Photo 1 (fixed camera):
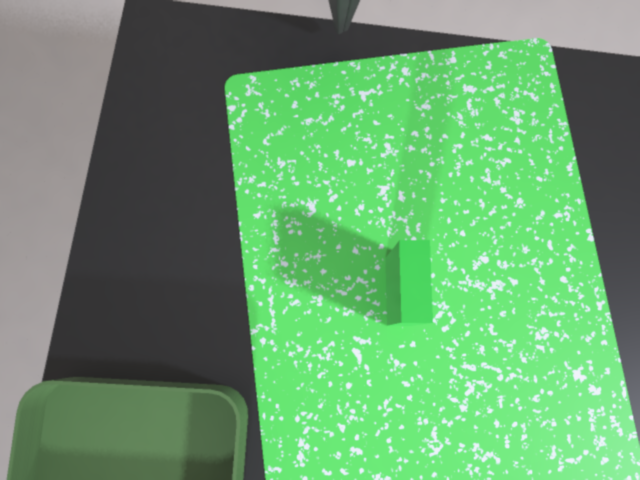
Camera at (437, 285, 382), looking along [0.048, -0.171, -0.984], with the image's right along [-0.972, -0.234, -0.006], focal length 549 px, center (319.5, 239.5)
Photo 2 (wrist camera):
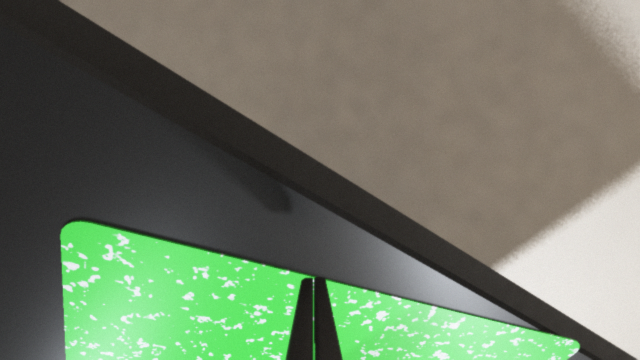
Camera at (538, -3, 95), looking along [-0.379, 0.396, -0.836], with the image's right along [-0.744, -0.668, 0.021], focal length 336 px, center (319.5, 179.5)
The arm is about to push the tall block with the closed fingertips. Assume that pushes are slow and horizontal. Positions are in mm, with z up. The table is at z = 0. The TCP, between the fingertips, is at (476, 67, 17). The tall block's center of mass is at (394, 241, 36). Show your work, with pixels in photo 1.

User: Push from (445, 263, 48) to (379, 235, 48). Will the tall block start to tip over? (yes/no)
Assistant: Center of mass: (406, 286)
Path: (318, 299) to (435, 281)
The push is 48 mm up, and the edge of the base is 9 mm past the center of mass.
Tipping takes table friction over about 0.2, and most tables have more.
Answer: yes
